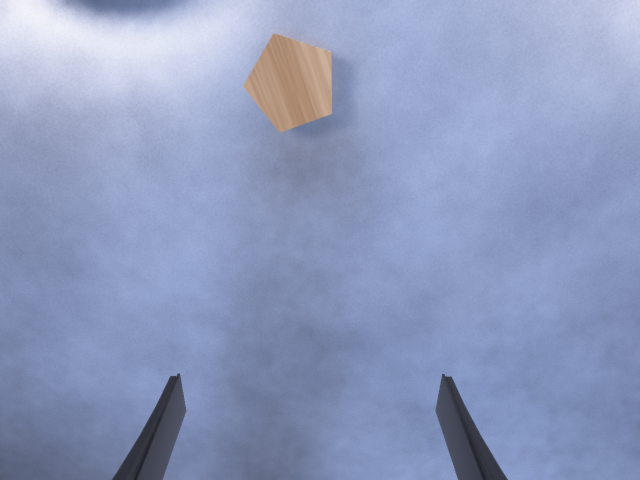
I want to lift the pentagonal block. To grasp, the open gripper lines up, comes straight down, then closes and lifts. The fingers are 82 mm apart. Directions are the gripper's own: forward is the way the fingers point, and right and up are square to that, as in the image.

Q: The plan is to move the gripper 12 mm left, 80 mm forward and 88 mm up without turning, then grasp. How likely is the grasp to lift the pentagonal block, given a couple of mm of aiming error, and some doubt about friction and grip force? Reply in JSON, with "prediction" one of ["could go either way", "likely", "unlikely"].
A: {"prediction": "could go either way"}
